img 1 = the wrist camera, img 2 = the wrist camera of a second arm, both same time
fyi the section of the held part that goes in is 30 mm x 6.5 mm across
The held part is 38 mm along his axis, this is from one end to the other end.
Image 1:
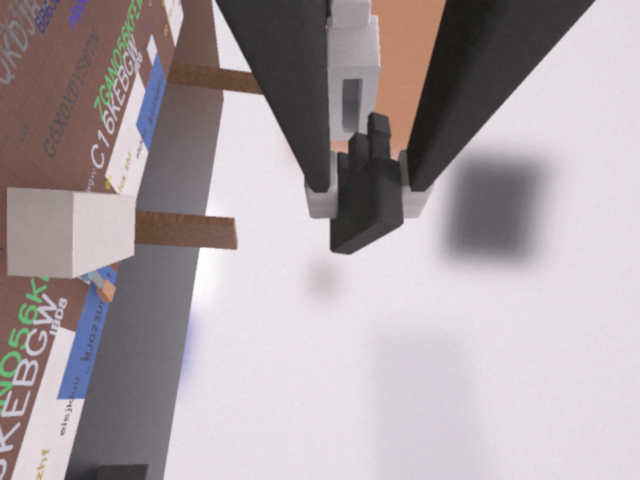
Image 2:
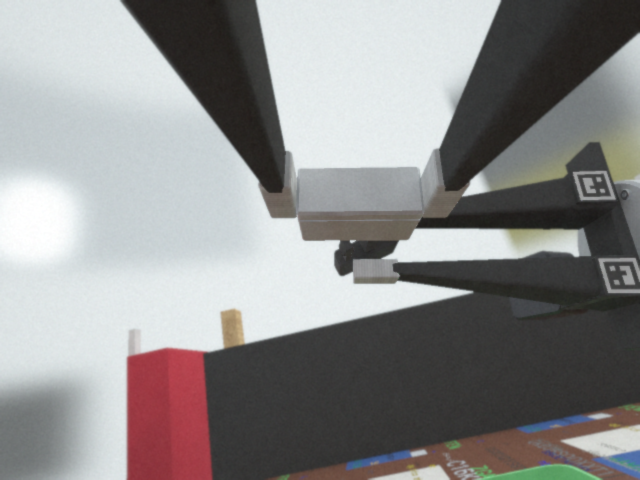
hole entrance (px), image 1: (351, 108)
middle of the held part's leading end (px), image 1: (359, 137)
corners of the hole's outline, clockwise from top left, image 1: (342, 79), (363, 78), (358, 132), (341, 133)
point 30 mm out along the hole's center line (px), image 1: (352, 176)
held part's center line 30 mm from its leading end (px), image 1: (361, 216)
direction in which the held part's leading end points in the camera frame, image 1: [0.02, -0.94, 0.33]
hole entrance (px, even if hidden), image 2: (355, 219)
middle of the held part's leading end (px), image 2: (370, 231)
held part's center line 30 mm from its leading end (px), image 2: (365, 253)
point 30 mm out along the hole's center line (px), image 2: (351, 245)
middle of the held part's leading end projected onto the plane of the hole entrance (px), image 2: (375, 213)
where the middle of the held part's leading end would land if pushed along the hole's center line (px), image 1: (358, 93)
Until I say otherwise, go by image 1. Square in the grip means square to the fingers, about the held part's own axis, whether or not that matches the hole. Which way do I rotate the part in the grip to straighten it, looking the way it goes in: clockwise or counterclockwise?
counterclockwise
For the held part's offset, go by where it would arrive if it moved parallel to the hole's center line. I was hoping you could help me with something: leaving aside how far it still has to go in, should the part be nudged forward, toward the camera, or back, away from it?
back
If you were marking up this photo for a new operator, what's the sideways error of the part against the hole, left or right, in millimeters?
Right, 3 mm
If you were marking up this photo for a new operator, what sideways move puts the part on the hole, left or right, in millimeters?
Left, 3 mm
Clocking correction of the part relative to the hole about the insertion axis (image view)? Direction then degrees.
CCW 25.5 deg
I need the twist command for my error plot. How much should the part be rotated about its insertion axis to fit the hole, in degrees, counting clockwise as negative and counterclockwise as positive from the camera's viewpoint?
25.5°
